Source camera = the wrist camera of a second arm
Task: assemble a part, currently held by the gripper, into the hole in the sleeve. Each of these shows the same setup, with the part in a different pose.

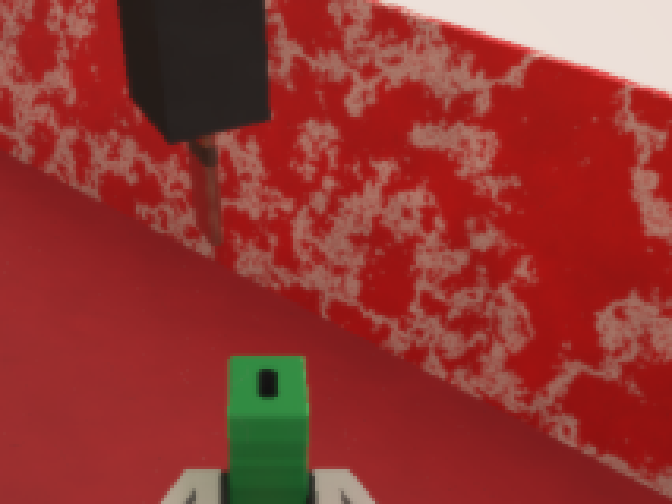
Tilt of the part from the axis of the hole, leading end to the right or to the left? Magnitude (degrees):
3° right
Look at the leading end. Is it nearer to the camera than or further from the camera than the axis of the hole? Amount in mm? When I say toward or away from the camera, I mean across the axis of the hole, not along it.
0.3 mm further
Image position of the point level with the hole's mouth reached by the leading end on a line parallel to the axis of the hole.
(212, 382)

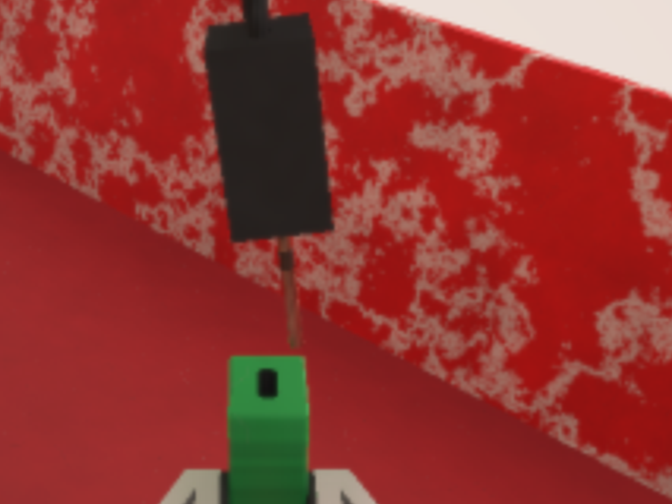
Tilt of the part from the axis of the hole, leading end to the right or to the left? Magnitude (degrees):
7° right
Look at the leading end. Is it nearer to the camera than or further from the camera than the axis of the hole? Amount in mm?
0.7 mm nearer
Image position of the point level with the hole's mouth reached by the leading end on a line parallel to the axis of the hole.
(294, 386)

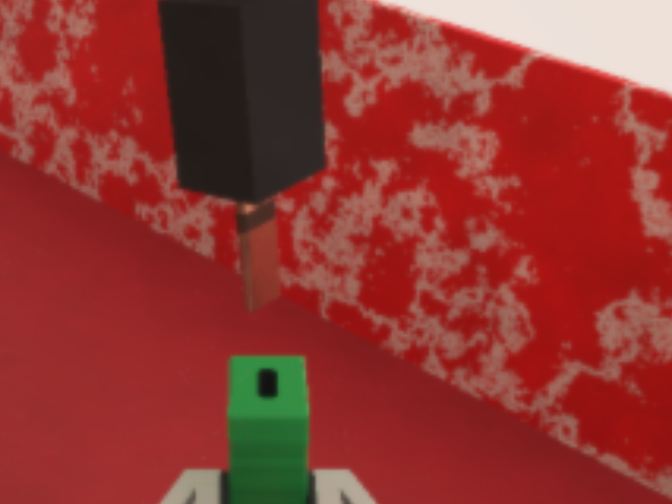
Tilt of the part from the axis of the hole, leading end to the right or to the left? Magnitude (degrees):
5° right
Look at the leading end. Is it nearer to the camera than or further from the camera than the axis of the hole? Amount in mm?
1.5 mm further
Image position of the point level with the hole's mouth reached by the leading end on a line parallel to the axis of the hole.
(262, 377)

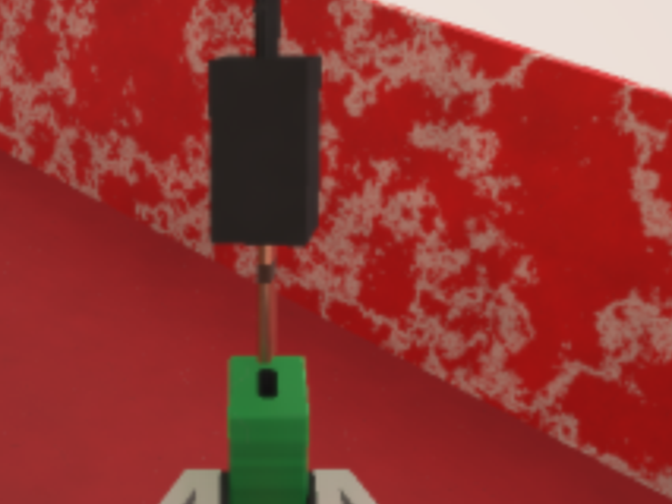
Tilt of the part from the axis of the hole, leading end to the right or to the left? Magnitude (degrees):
0°
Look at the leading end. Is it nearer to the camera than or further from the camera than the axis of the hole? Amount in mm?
3.3 mm further
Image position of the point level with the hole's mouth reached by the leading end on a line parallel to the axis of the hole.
(266, 370)

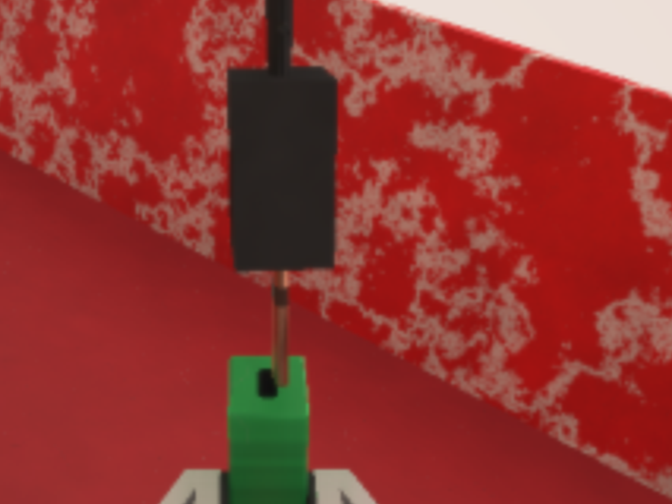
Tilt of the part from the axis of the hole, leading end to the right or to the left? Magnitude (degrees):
1° right
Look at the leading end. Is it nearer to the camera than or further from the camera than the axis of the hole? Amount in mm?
1.1 mm nearer
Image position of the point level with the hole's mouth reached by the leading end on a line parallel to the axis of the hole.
(279, 387)

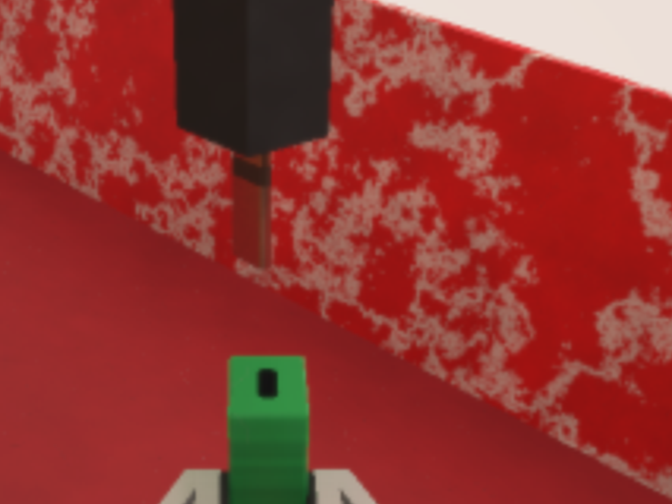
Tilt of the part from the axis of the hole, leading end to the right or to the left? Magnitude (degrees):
0°
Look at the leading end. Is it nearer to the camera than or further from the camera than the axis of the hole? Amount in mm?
0.8 mm further
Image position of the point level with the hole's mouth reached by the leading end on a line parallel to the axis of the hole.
(251, 380)

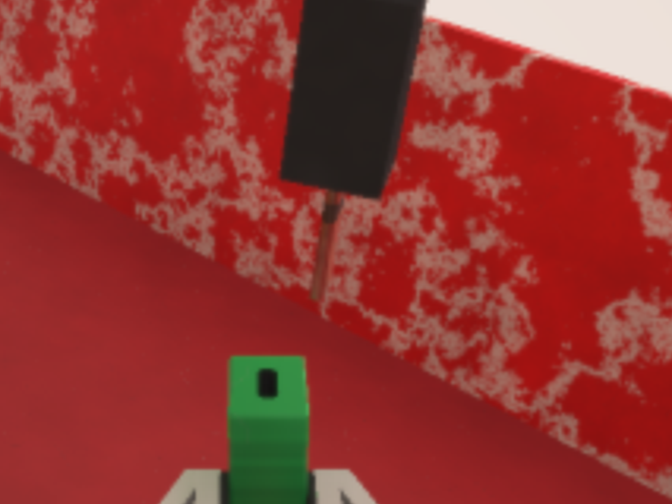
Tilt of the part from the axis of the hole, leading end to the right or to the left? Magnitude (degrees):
6° left
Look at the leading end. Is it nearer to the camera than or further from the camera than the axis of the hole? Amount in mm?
3.1 mm further
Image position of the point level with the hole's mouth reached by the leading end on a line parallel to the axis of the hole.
(316, 372)

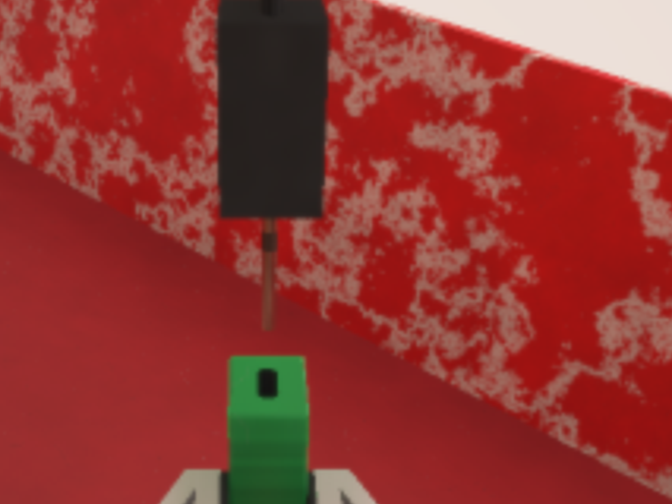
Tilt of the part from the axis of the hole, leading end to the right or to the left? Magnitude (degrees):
0°
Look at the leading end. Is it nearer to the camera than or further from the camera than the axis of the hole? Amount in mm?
0.0 mm
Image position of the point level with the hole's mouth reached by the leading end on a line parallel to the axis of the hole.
(267, 383)
